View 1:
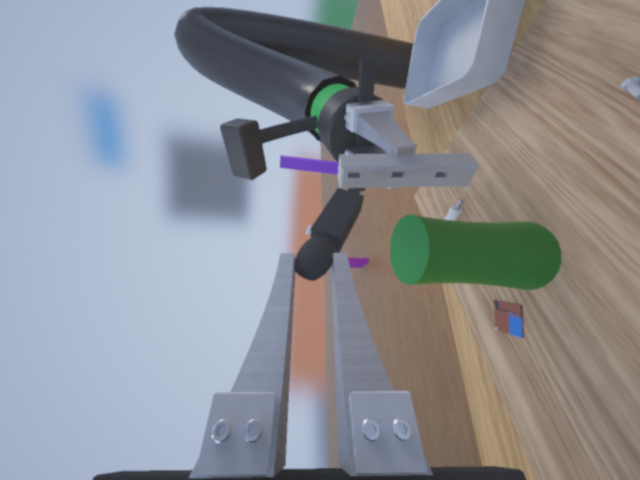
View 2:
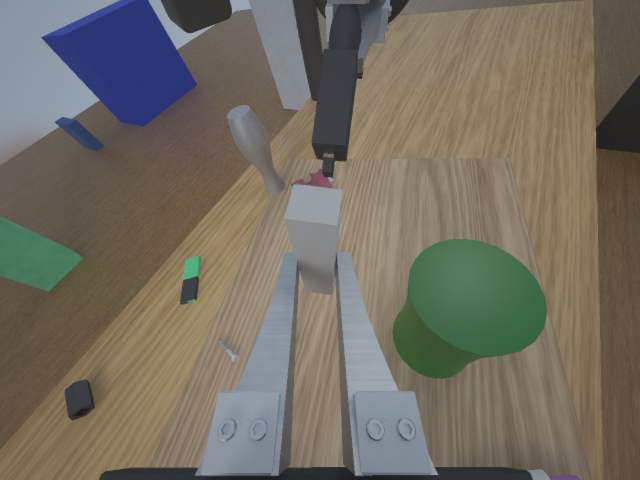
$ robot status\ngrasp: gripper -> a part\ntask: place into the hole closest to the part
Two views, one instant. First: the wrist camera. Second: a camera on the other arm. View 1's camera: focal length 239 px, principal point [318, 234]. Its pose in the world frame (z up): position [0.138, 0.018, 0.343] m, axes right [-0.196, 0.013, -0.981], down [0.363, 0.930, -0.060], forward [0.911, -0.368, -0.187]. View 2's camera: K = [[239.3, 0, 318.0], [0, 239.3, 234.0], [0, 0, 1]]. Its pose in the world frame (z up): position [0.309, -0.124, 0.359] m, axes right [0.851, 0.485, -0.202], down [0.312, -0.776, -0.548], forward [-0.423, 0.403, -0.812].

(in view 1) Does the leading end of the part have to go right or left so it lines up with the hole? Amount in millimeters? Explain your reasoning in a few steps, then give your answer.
Tip at [354, 191], hole at [354, 175]
Gap along the axis ≈ 11.7 mm
Pushed straight in, it lands at [352, 180]
Its miss has a component of 2.6 px left
Scale that way ≈ 1.52 px/mm
Offset = 2.6 / 1.52 = 1.7 mm
Answer: 1.7 mm right
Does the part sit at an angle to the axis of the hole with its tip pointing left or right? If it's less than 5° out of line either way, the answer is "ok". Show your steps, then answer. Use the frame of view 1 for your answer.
Tip at [354, 191]
50 mm back along its center line: [321, 246]
If it were straight, that would be at [364, 254]
The difference has a component of 40.8 px left
At about 1.95 px/mm, that's 40.8 / 1.95 = 20.9 mm
Its tail end leans asin(20.9 / 50) = 25° that way, so its tip points right
Answer: Right
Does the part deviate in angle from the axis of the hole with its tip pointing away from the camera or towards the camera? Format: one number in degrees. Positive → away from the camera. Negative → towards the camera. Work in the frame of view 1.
7
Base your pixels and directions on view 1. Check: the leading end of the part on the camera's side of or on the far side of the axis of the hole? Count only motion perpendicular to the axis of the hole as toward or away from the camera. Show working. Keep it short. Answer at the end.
View 1: tip at [354, 191], hole at [354, 175]
View 2: tip at [327, 174], hole at [312, 198]
Let g be the gap along the axis, d the offset away from view 1's camera, and s the offset to the right in view 1
s ≈ -1.7 mm
In view 1 it looks 10.0 mm out along the axis: 0.59 g + 0.81 d + 0.01 s = 10.0
In view 2 it looks 10.4 mm out along the axis: 0.81 g - 0.03 d - 0.58 s = 10.4
Solving: g = 11.8 mm, d = 3.8 mm
Answer: Far side
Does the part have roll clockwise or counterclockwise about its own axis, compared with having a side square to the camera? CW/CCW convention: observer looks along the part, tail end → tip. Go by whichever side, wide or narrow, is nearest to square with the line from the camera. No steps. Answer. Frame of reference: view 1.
Counterclockwise
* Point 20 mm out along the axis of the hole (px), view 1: [357, 194]
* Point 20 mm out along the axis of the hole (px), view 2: [320, 160]
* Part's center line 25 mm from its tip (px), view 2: [335, 114]
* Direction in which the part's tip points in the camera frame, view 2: [-0.13, 0.99, -0.03]
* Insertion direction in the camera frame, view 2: [-0.17, 0.87, -0.46]
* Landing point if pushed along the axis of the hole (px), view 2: [322, 198]
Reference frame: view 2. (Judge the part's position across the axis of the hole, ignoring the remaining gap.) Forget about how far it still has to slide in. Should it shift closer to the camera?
No
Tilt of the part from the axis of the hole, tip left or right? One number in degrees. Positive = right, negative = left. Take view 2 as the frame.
5
